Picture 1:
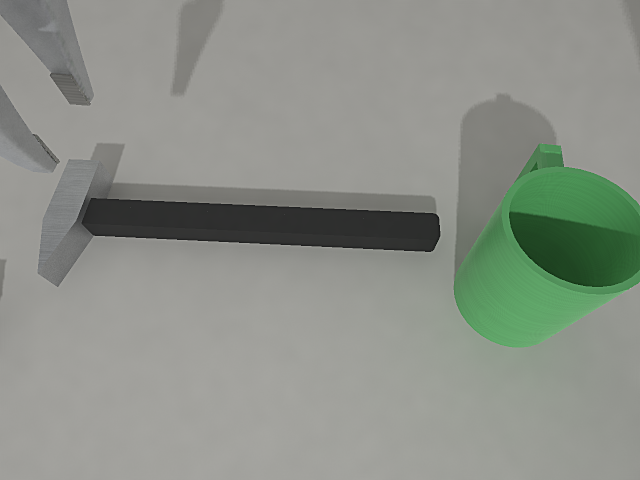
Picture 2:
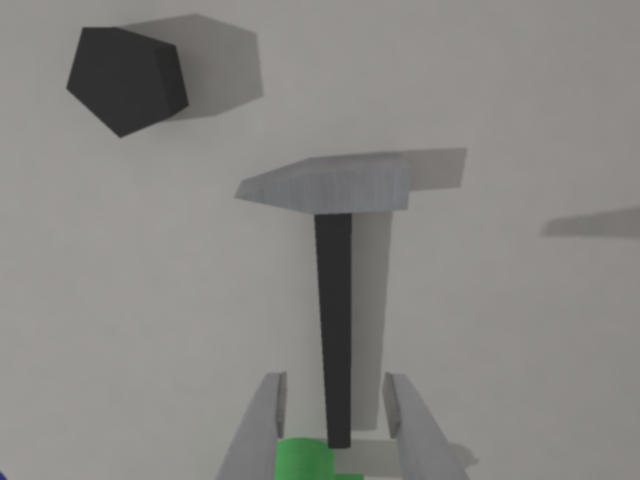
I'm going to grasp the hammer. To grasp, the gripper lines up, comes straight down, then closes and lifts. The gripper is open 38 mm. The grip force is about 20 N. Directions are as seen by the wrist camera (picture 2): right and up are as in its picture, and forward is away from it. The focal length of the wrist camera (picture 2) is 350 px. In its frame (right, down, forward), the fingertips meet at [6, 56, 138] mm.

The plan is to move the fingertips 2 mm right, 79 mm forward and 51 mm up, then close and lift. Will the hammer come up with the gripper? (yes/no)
yes
